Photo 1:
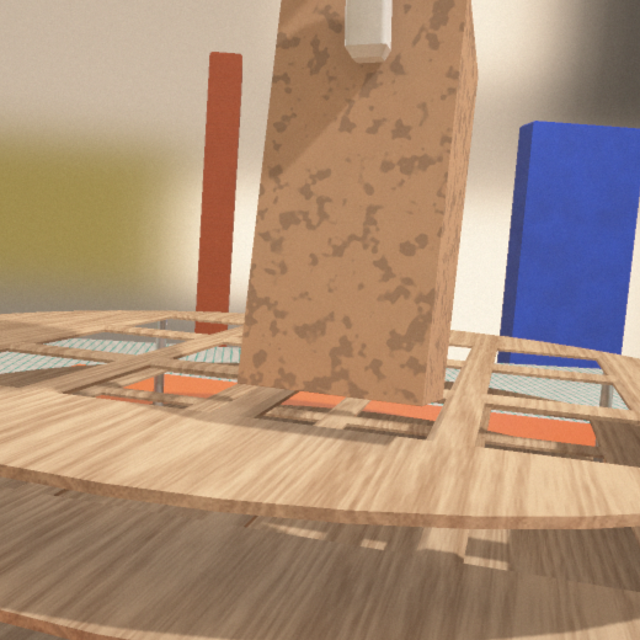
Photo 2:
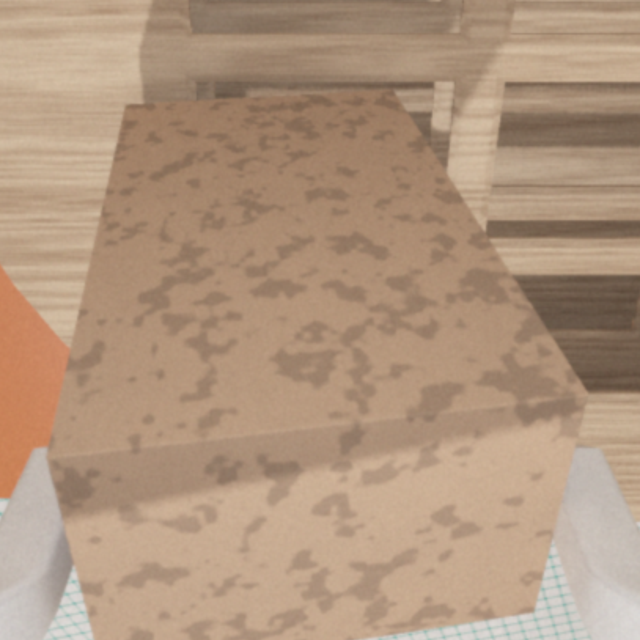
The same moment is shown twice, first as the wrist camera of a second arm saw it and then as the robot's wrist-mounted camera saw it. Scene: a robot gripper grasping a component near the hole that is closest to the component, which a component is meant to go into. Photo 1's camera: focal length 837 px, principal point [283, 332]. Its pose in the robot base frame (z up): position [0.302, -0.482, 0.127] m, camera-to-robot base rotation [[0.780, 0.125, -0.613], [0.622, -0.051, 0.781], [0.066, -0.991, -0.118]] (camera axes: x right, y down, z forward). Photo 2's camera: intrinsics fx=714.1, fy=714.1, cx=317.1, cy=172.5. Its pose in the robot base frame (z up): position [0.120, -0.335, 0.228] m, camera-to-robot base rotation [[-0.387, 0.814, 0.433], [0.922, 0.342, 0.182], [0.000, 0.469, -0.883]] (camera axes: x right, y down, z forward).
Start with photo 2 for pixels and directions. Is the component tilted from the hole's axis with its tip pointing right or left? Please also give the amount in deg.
8° left

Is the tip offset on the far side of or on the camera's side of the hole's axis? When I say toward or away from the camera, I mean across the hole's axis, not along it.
far side

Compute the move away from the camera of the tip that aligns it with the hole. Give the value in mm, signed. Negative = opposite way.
-1
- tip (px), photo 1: [350, 392]
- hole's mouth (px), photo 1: [358, 404]
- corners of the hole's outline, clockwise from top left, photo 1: [249, 415], [308, 379], [446, 394], [424, 437]
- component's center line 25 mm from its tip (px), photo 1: [362, 288]
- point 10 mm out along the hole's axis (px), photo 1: [361, 365]
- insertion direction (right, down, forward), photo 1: [-0.07, 0.99, 0.12]
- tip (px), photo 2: [265, 179]
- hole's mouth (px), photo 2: [325, 167]
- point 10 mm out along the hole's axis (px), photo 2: [325, 188]
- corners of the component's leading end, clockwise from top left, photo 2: [125, 104], [392, 89], [384, 244], [147, 264]
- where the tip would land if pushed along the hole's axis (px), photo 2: [267, 168]
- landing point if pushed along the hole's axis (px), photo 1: [349, 414]

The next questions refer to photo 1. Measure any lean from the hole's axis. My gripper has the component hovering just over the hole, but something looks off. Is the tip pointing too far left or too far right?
Too far left.

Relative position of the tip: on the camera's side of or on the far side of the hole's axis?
camera's side
